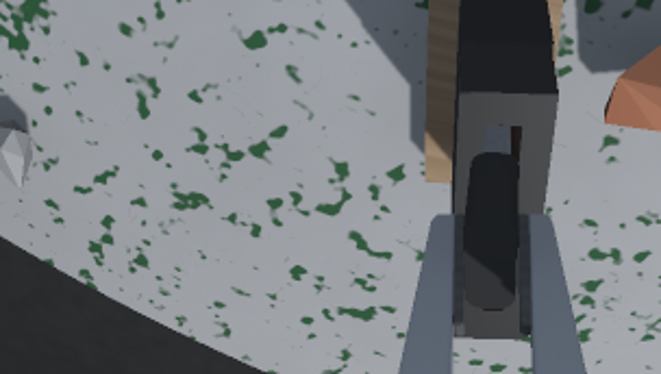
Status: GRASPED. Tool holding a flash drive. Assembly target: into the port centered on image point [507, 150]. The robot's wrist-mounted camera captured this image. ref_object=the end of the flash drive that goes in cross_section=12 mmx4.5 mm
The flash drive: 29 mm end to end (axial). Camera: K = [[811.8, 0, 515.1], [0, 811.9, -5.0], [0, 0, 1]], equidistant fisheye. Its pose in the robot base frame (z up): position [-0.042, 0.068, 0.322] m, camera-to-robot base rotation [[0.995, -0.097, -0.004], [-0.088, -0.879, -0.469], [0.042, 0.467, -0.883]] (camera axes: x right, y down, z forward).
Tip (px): (497, 152)
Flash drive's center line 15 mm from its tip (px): (494, 206)
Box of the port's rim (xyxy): [493, 125, 522, 175]
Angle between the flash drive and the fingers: 19°
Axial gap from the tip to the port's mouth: 13 mm
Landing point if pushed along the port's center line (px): (496, 110)
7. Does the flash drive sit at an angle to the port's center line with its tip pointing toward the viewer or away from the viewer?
Away
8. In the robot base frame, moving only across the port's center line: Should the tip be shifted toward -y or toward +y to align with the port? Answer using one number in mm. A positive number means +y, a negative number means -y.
-10
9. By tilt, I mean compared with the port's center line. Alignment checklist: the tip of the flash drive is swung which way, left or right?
right
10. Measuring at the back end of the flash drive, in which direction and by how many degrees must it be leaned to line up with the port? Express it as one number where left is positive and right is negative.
-4°
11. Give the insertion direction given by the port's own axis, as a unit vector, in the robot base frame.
[0.00, 0.00, -1.00]
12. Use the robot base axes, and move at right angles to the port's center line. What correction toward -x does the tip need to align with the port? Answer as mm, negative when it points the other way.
-1
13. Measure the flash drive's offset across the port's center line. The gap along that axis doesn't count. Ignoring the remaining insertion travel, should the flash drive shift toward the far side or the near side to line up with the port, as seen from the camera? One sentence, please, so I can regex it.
It should shift toward the far side.
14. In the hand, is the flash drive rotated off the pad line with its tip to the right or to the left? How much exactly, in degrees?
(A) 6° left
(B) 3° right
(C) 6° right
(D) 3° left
B
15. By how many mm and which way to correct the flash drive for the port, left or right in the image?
2 mm right
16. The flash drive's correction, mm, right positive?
2 mm
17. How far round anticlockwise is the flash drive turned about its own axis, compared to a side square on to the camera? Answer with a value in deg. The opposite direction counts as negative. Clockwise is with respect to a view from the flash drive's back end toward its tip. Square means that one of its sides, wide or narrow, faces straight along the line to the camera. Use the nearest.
+3
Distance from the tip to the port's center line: 10 mm
